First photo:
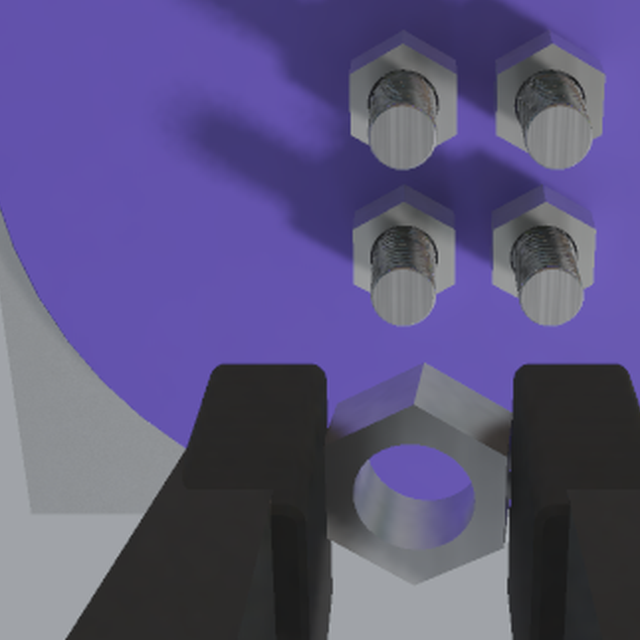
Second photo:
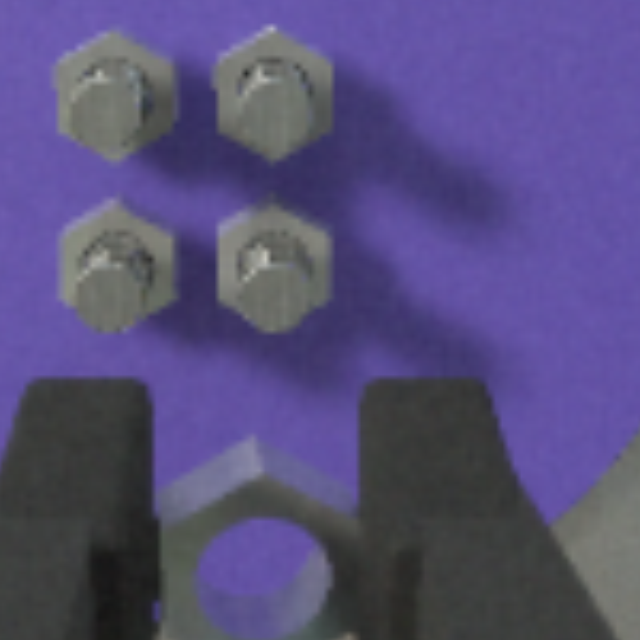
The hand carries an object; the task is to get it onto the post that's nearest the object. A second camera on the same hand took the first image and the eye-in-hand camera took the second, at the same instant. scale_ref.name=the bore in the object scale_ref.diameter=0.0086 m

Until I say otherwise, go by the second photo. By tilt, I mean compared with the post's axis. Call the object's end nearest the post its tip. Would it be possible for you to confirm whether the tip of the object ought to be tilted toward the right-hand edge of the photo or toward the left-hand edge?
It ought to be tilted toward the right-hand edge.

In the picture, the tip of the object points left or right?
left

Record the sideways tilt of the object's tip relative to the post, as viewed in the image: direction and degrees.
Left, 6.5°

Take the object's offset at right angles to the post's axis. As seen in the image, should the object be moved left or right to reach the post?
Right

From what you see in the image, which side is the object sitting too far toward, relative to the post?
The left

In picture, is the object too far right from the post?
No

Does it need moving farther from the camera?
Yes.
